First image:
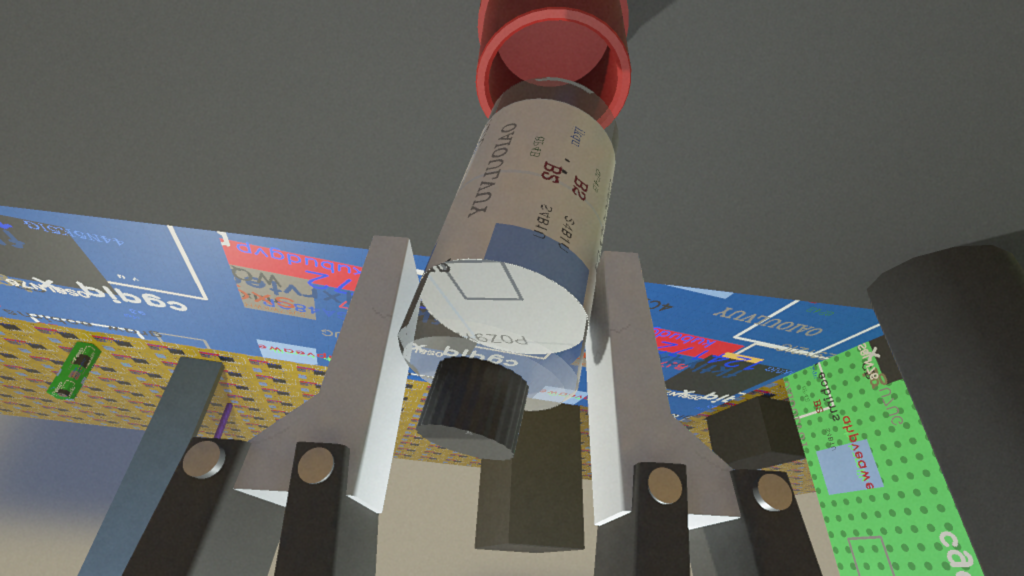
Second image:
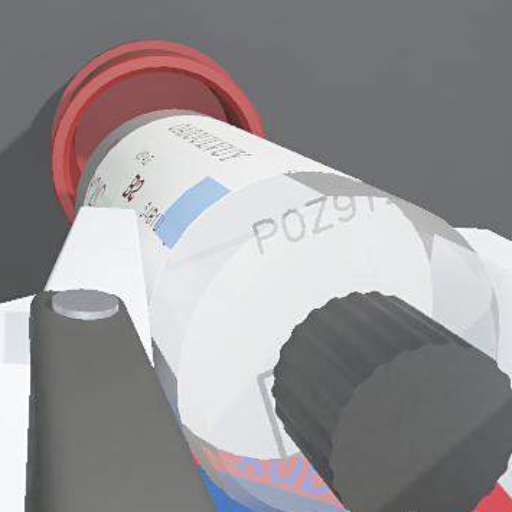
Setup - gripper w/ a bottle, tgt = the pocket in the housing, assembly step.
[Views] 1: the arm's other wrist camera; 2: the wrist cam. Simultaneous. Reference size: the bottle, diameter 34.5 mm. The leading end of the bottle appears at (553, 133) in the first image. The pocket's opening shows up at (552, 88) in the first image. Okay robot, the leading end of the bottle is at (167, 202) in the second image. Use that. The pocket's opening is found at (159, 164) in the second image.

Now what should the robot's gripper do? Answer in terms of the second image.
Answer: Tilt the bottle's back end 11 deg left, pivoting on its leading end. Shift the bottle 2.7 mm toward the top of the picture. Then push it straight in.
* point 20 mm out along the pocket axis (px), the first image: (552, 132)
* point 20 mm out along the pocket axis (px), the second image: (166, 183)
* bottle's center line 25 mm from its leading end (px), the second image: (210, 241)
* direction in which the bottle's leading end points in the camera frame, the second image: [-0.21, -0.20, 0.96]
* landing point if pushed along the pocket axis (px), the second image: (159, 176)
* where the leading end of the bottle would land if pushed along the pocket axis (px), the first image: (553, 80)
